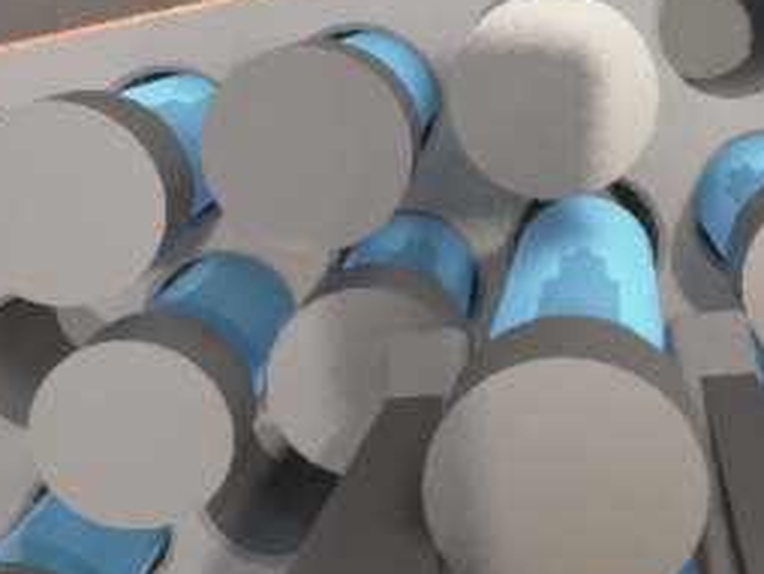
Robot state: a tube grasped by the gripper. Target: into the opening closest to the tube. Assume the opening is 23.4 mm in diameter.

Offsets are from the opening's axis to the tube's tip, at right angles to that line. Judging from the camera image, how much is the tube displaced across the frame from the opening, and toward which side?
1 mm toward the left
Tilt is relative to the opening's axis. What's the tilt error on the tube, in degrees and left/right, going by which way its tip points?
4° right
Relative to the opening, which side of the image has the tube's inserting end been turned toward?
Right
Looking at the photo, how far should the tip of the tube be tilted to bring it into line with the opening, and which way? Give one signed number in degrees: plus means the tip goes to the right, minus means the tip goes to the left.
-4°
